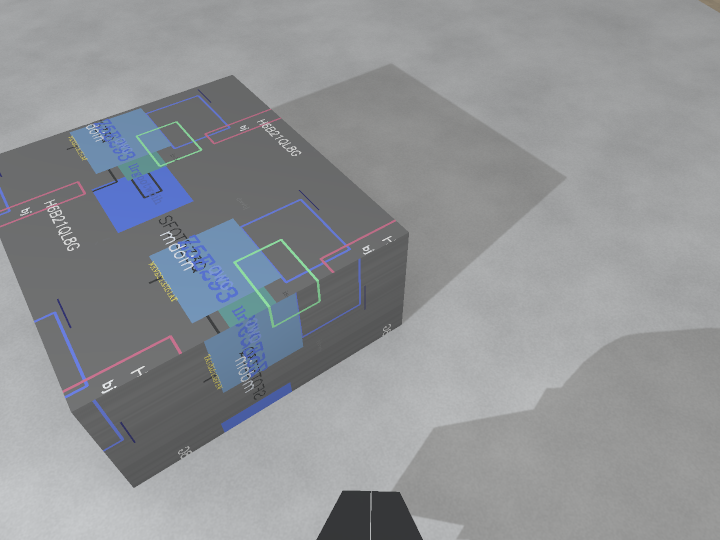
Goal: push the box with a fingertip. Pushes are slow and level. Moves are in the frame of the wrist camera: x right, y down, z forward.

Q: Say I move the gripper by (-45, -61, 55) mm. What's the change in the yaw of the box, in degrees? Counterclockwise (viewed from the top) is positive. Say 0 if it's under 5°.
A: 8
